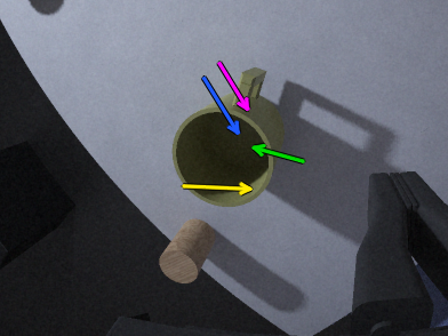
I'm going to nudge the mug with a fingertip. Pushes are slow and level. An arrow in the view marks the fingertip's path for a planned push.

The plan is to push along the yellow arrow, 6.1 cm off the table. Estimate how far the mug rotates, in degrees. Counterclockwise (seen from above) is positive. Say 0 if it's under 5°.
38
